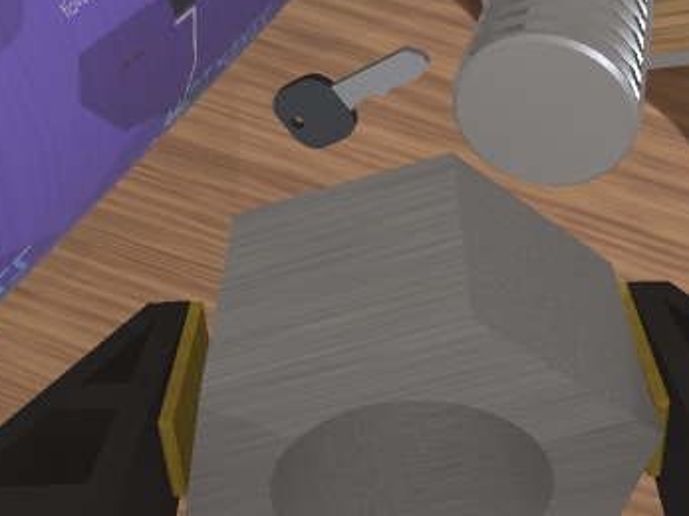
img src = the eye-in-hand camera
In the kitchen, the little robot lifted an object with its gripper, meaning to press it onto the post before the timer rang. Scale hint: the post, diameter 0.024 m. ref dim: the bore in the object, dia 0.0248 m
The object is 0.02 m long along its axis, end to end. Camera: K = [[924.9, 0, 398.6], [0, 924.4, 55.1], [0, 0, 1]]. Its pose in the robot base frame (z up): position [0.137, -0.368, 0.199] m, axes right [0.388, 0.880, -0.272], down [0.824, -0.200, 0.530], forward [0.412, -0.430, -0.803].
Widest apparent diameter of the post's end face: 179 px
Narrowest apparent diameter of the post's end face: 140 px
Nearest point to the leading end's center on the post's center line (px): (501, 280)
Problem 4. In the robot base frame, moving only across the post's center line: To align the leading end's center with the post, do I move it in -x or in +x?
-x
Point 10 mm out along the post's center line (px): (529, 167)
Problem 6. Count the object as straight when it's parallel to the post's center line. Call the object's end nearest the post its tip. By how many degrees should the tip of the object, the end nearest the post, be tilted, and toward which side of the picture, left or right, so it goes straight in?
16.6° to the right
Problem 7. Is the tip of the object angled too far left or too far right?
Too far left
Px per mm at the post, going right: 8.2
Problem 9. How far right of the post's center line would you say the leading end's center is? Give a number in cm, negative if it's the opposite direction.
-0.83
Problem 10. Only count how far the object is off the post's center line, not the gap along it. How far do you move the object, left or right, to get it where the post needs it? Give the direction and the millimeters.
8.3 mm right
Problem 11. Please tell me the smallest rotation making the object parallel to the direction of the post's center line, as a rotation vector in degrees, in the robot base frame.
[16, -6, 0]
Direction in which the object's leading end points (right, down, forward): [-0.02, -0.53, 0.85]
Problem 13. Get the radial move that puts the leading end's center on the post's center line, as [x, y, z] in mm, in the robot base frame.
[-3.2, 12.1, 0.0]
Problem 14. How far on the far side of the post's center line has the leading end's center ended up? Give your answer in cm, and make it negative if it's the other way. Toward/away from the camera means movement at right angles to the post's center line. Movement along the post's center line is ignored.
0.94
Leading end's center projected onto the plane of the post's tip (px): (462, 152)
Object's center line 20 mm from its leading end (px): (412, 488)
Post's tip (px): (542, 116)
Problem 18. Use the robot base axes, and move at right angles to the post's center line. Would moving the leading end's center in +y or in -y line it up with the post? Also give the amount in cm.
+y, 1.21 cm
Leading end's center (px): (405, 313)
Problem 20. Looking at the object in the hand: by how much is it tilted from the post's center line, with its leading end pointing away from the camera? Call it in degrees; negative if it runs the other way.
4.4
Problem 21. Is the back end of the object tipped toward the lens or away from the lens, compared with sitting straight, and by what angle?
Toward the lens, 4.4°
